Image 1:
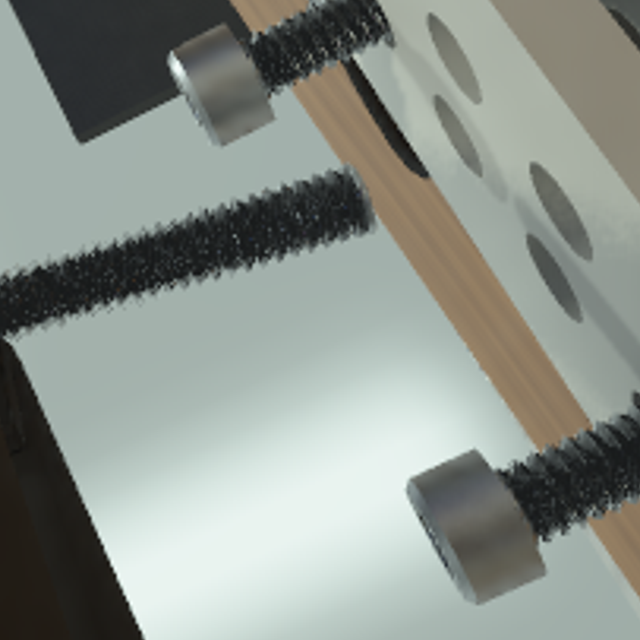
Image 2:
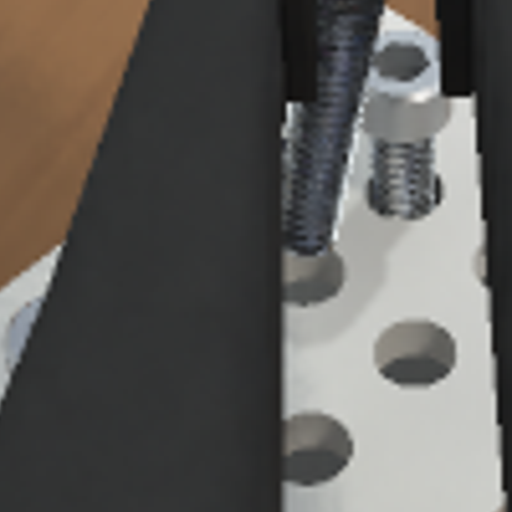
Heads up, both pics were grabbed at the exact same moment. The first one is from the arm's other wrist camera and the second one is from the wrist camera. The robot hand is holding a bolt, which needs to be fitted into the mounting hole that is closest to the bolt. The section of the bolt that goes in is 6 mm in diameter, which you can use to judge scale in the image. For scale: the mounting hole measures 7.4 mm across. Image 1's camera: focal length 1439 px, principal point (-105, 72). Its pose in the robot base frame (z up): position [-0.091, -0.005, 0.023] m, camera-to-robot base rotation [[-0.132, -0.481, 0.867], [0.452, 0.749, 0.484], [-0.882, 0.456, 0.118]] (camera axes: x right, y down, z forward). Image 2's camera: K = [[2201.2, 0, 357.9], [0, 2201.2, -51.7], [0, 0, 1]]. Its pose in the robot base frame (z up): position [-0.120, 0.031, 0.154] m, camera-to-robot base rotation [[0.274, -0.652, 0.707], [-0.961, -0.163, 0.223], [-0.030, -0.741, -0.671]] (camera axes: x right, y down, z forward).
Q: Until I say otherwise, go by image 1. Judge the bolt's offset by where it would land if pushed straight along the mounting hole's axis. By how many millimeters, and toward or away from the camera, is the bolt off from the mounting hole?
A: 2.9 mm toward the camera.
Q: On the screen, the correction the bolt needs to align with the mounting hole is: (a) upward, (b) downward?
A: (a) upward
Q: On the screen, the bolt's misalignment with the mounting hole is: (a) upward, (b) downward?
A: (b) downward
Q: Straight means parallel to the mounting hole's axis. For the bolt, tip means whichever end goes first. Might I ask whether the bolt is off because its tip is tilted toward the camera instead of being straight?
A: No
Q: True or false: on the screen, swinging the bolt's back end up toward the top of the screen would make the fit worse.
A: True
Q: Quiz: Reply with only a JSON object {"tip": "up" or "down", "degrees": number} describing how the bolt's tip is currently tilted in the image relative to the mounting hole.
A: {"tip": "down", "degrees": 9}
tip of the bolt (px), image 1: (362, 197)
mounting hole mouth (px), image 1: (457, 135)
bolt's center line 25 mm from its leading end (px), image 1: (56, 290)
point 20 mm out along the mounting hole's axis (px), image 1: (229, 246)
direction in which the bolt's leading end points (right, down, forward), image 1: [0.95, -0.30, -0.08]
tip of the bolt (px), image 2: (302, 234)
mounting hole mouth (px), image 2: (305, 273)
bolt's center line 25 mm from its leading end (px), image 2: (342, 29)
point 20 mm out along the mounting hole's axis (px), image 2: (294, 121)
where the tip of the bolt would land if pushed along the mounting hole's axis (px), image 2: (307, 301)
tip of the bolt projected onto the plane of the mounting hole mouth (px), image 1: (471, 144)
